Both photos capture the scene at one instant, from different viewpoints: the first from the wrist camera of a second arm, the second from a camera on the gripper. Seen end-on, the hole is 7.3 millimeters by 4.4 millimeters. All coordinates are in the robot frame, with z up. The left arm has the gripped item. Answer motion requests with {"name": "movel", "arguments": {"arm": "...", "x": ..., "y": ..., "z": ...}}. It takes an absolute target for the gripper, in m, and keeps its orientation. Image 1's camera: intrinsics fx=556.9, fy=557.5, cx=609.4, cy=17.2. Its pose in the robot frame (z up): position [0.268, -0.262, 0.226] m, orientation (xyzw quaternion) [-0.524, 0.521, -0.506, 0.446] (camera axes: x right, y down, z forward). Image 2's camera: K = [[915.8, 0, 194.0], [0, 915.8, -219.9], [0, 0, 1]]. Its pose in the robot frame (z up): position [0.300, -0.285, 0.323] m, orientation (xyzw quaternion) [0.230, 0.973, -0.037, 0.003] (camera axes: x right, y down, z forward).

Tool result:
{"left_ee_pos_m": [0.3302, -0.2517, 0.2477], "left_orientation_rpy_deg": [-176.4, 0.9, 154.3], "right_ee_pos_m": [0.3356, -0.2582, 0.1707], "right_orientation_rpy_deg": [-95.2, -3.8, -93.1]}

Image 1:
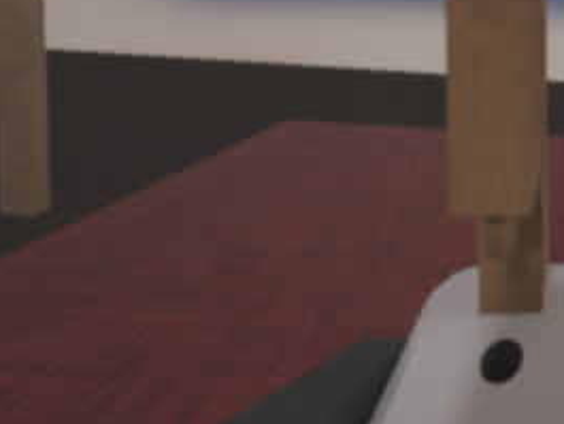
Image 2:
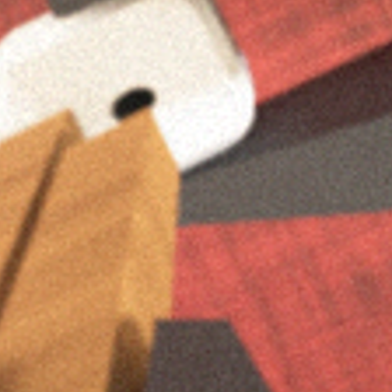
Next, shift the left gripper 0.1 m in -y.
{"name": "movel", "arguments": {"arm": "left", "x": 0.3302, "y": -0.3517, "z": 0.2477}}
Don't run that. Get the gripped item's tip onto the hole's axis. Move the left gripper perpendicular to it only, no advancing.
{"name": "movel", "arguments": {"arm": "left", "x": 0.3302, "y": -0.2517, "z": 0.2477}}
